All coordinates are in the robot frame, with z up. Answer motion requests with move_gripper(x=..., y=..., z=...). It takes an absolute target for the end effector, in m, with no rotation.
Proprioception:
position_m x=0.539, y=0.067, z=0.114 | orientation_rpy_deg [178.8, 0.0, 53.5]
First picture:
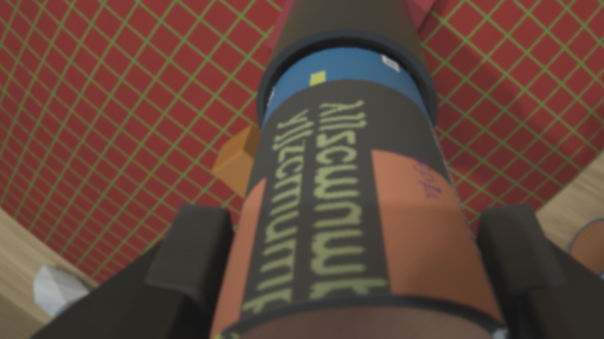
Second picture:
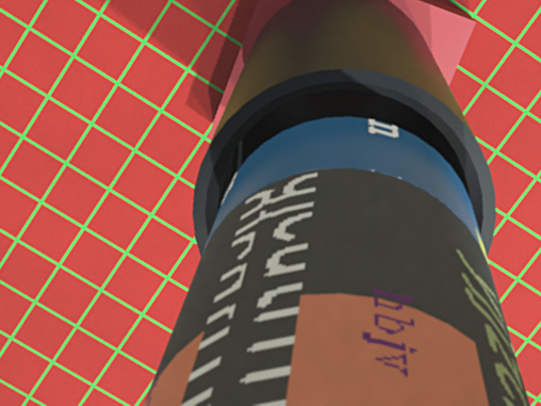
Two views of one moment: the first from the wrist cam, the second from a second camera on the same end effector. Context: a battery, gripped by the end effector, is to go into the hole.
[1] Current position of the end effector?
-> x=0.539, y=0.067, z=0.114

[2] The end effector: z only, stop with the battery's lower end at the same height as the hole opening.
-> move_gripper(x=0.539, y=0.067, z=0.110)
